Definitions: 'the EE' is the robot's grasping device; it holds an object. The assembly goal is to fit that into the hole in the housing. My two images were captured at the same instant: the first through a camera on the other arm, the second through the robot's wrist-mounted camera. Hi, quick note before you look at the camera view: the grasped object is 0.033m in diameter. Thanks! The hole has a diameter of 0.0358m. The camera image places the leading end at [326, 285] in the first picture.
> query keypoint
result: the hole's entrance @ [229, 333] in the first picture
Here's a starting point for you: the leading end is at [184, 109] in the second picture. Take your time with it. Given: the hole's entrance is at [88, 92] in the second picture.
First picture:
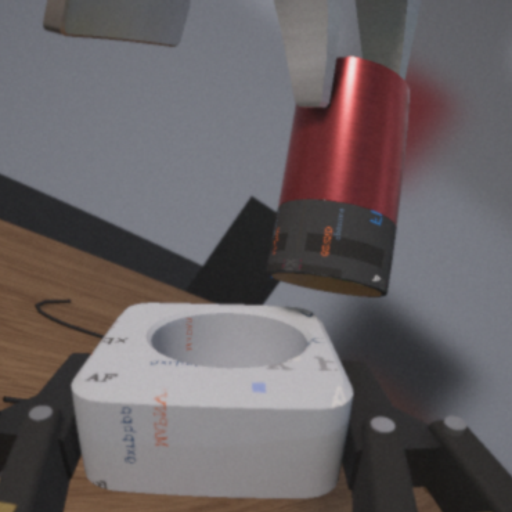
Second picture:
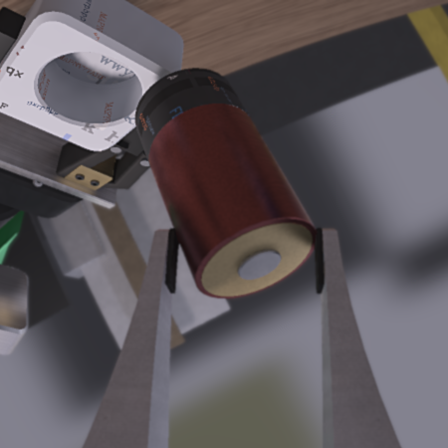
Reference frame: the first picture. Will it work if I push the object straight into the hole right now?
Not yet. Tilt the object's rear end 7° left and 21° to the near side, pivoting on its leading end. Move the object 23.2 mm left and 22.5 mm to the near side. Then push it straight in.
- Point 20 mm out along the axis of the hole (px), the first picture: [231, 246]
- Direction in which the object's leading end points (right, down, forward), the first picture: [-0.18, 0.98, 0.01]
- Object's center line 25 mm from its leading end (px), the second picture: [210, 162]
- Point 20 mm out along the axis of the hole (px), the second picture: [78, 141]
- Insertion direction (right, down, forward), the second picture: [-0.04, -0.93, 0.37]
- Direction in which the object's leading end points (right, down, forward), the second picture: [-0.39, -0.80, 0.45]
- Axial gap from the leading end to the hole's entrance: 6.7 mm
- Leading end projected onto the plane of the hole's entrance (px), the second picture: [186, 94]
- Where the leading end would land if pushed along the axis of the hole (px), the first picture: [324, 309]
